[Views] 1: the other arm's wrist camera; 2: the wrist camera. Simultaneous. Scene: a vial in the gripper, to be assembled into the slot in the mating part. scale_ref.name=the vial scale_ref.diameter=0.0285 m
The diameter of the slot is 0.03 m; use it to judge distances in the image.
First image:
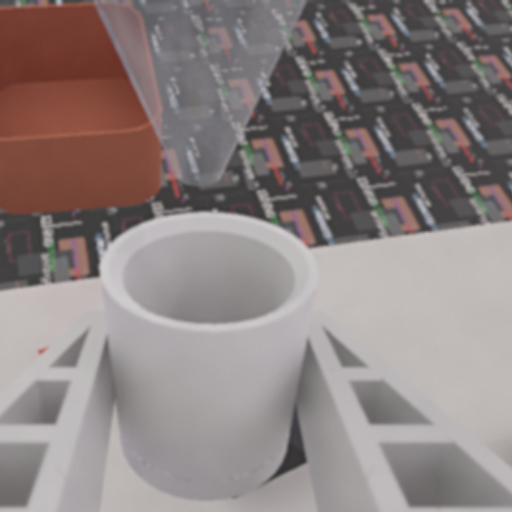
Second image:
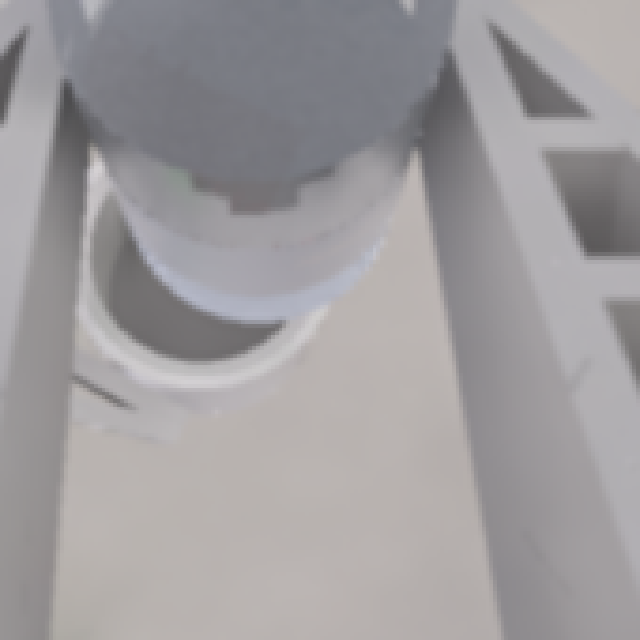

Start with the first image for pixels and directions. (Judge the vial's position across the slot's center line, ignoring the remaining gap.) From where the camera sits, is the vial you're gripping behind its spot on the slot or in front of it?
Behind

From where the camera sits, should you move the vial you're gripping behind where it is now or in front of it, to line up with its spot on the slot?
In front

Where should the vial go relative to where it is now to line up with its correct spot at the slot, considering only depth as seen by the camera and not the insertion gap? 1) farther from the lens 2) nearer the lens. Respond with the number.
2

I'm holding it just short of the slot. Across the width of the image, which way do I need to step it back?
To the right.

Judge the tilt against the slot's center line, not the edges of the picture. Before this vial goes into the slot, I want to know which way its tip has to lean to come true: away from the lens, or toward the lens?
Toward the lens

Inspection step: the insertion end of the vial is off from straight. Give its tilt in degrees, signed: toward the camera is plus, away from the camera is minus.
-3°
